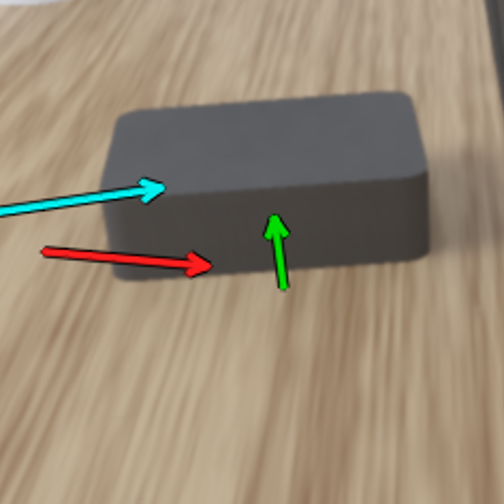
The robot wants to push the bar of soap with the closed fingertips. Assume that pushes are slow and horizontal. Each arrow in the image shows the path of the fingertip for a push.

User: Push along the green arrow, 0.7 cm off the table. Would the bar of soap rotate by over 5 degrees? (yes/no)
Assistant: no

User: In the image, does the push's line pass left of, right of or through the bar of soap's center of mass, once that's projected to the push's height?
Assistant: Through it

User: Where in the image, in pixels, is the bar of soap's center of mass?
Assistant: [266, 181]
